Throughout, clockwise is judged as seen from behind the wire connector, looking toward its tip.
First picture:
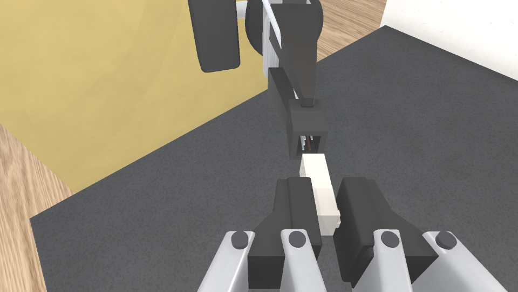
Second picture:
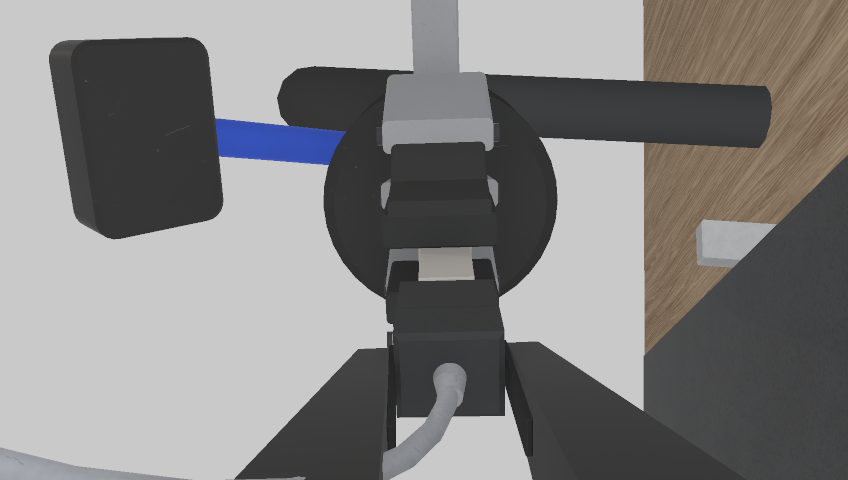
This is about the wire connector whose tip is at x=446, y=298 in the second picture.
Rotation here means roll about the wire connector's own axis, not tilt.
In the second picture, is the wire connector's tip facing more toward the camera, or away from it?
Toward
